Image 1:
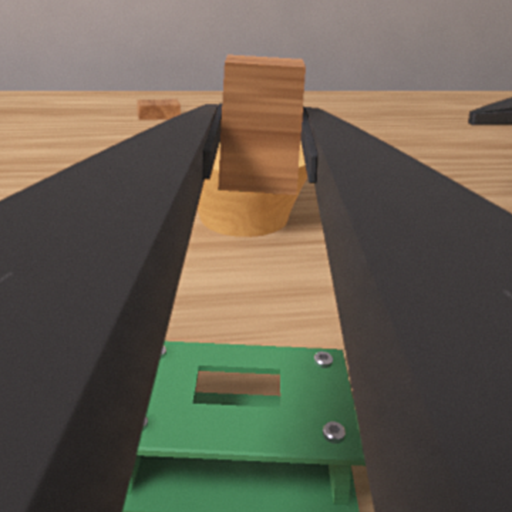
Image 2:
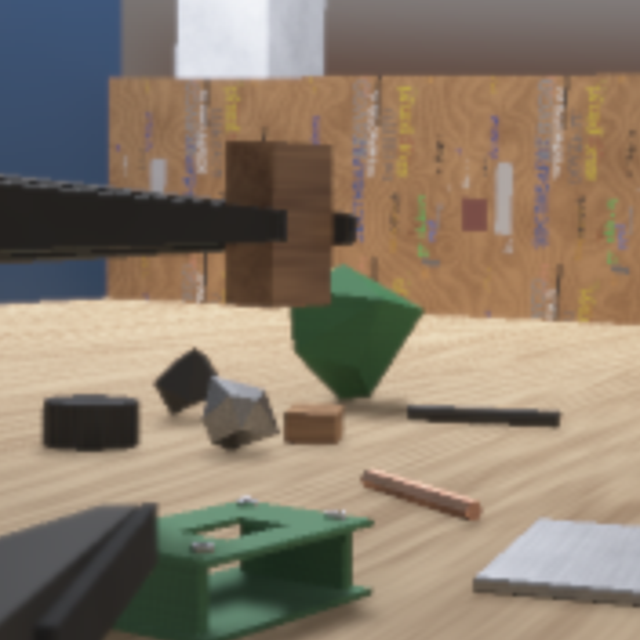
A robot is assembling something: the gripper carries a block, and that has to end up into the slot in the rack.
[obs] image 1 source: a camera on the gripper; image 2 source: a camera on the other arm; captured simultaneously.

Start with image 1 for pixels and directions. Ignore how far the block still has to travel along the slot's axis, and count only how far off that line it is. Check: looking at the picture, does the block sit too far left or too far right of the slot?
Too far right
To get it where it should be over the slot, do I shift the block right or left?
left
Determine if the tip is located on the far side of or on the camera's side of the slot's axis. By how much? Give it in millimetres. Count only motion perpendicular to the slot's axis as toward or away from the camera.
far side, 11.4 mm
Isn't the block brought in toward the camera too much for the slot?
No
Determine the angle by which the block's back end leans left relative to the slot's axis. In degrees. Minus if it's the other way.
-1
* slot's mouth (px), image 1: [238, 385]
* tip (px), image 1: [257, 184]
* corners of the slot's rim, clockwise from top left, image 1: [198, 365], [280, 369], [281, 407], [192, 403]
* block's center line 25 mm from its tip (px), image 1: [264, 77]
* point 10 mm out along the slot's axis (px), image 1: [239, 344]
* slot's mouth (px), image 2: [233, 528]
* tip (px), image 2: [279, 305]
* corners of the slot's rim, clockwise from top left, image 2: [175, 531], [240, 517], [290, 524], [226, 539]
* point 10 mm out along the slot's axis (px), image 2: [234, 475]
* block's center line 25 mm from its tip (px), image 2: [280, 165]
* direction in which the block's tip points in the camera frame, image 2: [-0.02, 0.99, 0.12]
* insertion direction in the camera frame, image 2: [-0.03, 0.99, 0.10]
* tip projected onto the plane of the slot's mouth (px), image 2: [274, 537]
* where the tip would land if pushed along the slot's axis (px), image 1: [250, 352]
